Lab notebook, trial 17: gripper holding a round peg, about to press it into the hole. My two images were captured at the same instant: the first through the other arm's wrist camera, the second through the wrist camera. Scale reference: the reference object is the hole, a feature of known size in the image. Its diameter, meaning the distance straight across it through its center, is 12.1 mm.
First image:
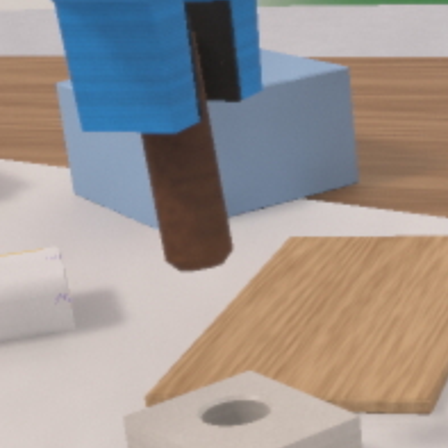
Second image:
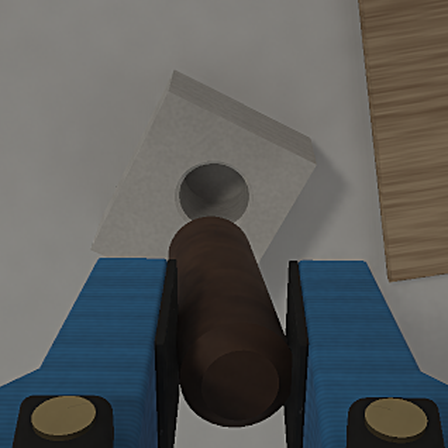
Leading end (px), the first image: [201, 266]
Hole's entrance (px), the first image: [235, 410]
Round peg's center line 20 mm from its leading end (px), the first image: [179, 147]
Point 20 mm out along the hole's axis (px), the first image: [221, 301]
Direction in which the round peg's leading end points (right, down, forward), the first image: [0.16, 0.95, 0.26]
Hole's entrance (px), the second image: [214, 197]
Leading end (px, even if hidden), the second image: [208, 251]
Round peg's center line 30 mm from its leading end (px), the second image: [230, 343]
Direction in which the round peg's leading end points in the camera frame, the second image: [-0.13, -0.31, 0.94]
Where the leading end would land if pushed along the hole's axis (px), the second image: [213, 181]
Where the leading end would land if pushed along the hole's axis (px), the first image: [220, 408]
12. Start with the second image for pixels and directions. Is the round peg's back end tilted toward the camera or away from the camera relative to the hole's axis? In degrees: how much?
Toward, 8°
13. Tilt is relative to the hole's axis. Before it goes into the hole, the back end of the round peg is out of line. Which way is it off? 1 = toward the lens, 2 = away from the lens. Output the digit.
1
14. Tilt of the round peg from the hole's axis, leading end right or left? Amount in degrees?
Left, 6°
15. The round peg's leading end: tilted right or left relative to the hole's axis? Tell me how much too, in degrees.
Left, 6°
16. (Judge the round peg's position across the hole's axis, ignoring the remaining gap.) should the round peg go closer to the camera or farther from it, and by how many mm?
farther from the camera, 3.0 mm
